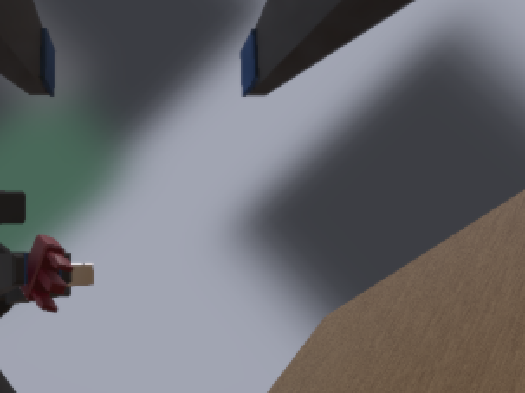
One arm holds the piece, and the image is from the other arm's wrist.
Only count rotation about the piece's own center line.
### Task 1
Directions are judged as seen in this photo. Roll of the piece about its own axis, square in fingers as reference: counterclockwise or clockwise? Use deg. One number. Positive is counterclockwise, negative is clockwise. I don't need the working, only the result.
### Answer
-16
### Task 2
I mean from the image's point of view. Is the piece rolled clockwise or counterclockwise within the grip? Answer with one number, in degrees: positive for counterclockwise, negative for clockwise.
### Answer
-16
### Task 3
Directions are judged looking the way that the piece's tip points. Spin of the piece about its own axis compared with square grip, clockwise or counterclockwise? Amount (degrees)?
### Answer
counterclockwise, 16°
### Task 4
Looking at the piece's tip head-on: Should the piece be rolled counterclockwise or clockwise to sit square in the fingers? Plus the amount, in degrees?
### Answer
counterclockwise, 16°
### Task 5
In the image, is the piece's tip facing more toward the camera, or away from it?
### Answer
toward
